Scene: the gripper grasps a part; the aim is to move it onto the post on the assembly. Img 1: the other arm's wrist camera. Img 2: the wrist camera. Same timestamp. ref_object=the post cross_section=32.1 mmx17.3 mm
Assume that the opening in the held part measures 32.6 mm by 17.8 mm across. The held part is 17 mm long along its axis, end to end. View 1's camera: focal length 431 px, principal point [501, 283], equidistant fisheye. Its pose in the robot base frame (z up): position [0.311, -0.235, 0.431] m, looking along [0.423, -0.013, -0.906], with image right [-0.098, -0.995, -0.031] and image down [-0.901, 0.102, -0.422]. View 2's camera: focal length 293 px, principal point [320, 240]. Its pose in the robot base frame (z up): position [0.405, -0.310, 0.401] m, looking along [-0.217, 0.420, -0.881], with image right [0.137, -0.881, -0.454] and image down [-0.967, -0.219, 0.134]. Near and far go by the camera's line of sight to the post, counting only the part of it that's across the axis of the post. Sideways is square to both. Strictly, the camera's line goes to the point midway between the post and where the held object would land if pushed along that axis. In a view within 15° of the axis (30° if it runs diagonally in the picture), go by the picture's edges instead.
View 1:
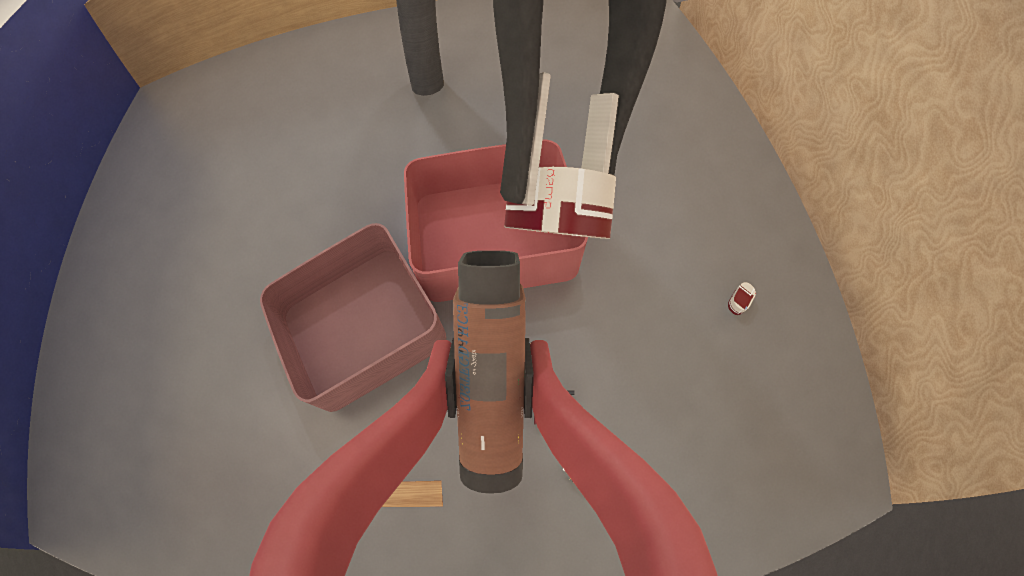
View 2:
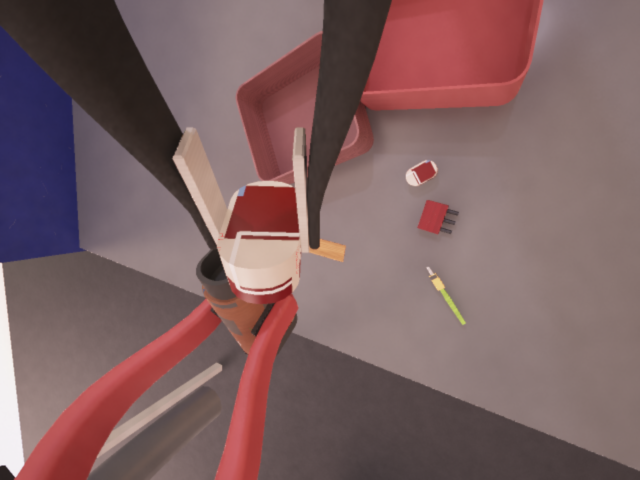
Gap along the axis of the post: 8 mm

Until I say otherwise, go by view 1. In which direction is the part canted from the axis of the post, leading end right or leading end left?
Left
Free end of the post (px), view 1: [489, 257]
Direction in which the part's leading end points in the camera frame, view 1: [-0.09, 0.99, 0.14]
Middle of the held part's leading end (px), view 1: [554, 232]
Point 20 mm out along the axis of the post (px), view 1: [489, 190]

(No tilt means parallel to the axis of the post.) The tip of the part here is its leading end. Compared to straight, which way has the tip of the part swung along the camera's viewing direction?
Toward the camera

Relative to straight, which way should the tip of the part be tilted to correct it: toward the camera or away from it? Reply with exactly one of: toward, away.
away

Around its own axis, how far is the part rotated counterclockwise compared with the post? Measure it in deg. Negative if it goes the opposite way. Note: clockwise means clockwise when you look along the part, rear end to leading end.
28

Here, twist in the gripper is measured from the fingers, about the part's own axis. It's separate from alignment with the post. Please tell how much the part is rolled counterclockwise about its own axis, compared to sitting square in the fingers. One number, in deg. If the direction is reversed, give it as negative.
0
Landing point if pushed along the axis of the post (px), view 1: [554, 258]
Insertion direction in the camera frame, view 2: [0.08, 0.66, 0.75]
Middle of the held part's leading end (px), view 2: [268, 256]
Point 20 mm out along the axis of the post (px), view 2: [214, 212]
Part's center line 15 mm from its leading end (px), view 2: [263, 224]
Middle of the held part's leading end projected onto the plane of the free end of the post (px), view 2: [272, 269]
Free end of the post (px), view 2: [233, 250]

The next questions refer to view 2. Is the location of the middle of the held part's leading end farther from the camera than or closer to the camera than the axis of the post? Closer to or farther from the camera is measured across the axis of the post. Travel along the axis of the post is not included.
Closer

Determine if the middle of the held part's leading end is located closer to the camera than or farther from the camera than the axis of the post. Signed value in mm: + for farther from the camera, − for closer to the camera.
-16
